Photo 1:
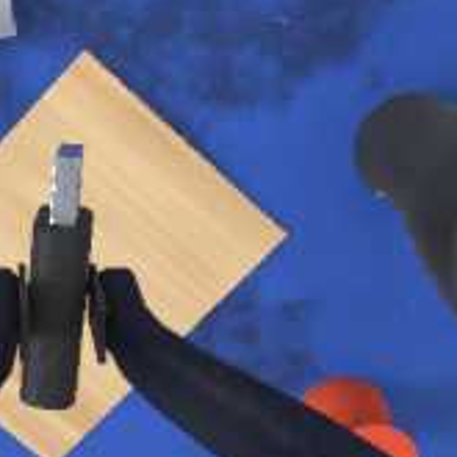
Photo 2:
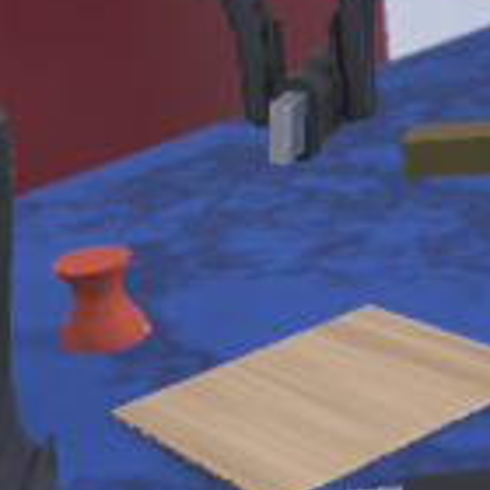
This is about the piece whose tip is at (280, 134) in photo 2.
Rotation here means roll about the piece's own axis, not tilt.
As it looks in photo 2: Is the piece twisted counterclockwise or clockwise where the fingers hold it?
clockwise
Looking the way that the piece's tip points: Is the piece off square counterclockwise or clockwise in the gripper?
counterclockwise
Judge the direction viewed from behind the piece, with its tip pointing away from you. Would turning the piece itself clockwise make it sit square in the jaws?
yes
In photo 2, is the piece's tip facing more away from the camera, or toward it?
toward
